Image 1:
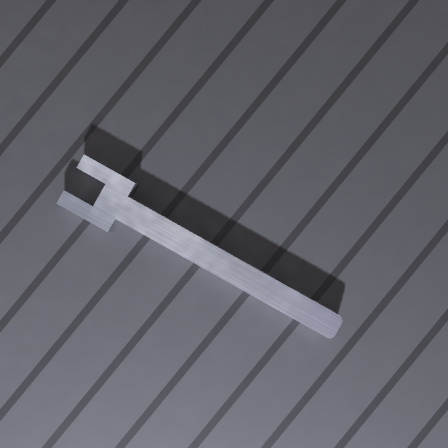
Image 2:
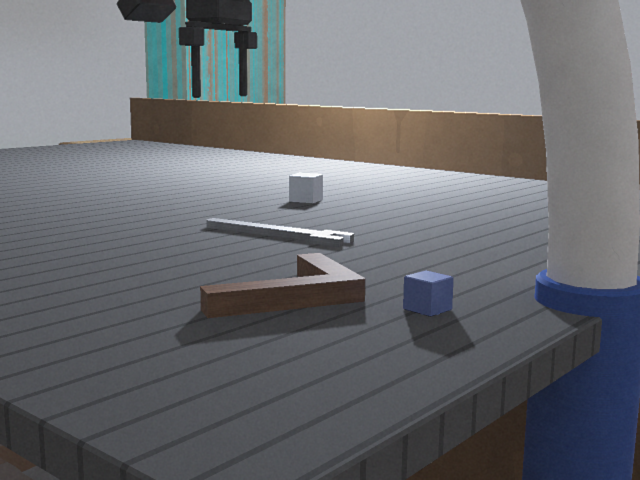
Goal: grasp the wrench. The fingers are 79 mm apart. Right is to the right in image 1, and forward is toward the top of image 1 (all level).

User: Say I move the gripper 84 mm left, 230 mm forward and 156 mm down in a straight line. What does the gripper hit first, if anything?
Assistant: The L-shaped wooden block
